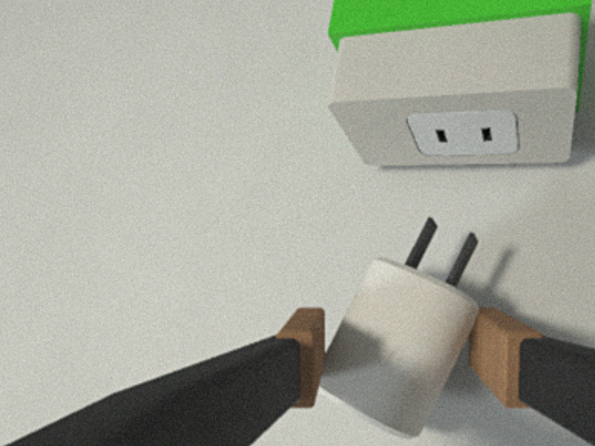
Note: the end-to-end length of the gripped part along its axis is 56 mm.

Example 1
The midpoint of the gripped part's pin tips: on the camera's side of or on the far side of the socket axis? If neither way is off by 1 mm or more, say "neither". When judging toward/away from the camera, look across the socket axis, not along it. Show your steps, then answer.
Tip at (453, 228), socket at (463, 135)
Gap along the axis ≈ 27.3 mm
Pushed straight in, it lands at (463, 139)
Its miss has a component of 4.1 px away from the camera
Scale that way ≈ 1.8 px/mm
Offset = 4.1 / 1.8 = 2.3 mm
Answer: Far side
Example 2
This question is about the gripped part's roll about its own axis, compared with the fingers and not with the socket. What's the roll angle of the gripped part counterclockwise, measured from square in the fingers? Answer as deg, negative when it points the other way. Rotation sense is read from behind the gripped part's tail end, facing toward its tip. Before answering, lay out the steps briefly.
Across its tip, its midline runs from (431, 220) to (477, 237)
Square in the fingers, that would run from (430, 216) to (476, 239)
So it's rolled about 24° counterclockwise
Answer: +24
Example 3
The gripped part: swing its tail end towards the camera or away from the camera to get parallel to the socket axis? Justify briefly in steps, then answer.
If it were straight, the gripped part would be seen about 70° from end-on
It's seen about 76° from end-on
Its tail end leans 76 - 70 = 6° away from the camera, so its tip points towards the camera
Answer: Towards
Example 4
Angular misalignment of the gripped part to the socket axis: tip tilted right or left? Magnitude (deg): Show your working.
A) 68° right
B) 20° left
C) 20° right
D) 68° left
Tip at (453, 228)
50 mm back along its center line: (372, 391)
If it were straight, that would be at (433, 412)
The difference has a component of 64.5 px left
At about 3.83 px/mm, that's 64.5 / 3.83 = 16.8 mm
Its tail end leans asin(16.8 / 50) = 20° that way, so its tip points right
Answer: C
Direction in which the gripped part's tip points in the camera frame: [0.45, -0.89, 0.07]
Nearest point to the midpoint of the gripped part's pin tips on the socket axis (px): (454, 225)
